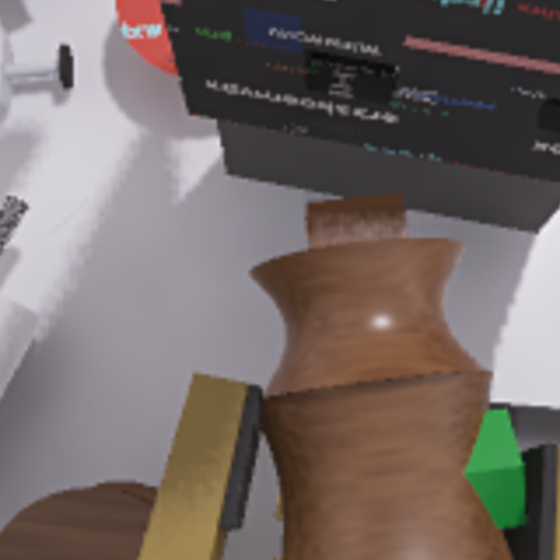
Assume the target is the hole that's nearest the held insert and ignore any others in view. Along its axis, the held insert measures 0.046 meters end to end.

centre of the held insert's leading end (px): (351, 208)
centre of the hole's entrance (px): (350, 78)
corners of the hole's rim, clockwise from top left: (306, 49), (399, 66), (390, 105), (305, 89)
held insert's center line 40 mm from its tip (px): (392, 553)
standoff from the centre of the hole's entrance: 19.5 mm
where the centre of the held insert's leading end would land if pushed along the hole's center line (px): (374, 79)

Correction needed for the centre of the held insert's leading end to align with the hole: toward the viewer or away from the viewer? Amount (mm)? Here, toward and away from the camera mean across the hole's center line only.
away, 1.1 mm

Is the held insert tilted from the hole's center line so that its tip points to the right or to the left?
left

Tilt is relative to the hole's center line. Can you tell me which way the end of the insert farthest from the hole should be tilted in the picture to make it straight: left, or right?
Left

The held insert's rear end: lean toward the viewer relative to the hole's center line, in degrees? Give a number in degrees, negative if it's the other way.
-4

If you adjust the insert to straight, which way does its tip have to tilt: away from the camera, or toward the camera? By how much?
Away from the camera, 4 degrees

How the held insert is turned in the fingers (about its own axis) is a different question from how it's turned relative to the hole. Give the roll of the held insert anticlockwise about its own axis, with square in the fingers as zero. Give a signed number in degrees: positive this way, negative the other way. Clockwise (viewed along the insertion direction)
-1
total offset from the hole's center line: 3.6 mm
